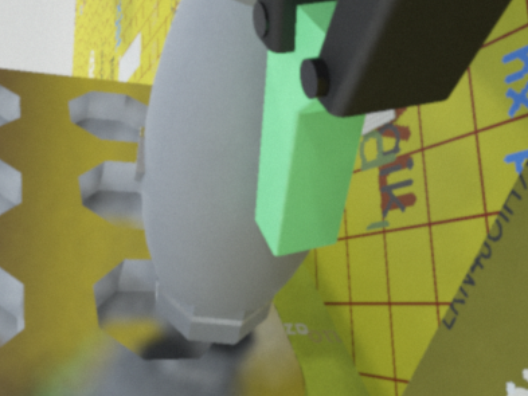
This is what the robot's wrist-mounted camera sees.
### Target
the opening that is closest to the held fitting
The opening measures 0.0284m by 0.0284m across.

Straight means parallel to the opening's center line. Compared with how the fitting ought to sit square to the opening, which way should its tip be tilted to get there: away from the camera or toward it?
Toward it

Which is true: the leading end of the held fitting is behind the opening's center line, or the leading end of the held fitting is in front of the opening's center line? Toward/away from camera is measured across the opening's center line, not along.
Behind

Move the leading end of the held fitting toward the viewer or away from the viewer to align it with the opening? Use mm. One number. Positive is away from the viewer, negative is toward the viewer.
-5.7

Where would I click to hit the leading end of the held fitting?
(210, 298)

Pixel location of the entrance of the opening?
(159, 305)

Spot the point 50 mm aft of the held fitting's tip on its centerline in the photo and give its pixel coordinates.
(252, 115)

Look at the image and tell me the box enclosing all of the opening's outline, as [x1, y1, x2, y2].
[93, 259, 224, 360]

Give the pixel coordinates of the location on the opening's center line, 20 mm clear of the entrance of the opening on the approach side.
(181, 237)

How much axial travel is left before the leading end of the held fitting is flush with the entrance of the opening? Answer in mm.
1.7 mm

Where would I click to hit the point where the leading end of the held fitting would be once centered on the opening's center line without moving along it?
(161, 300)

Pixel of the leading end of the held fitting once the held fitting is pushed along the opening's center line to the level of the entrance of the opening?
(208, 303)
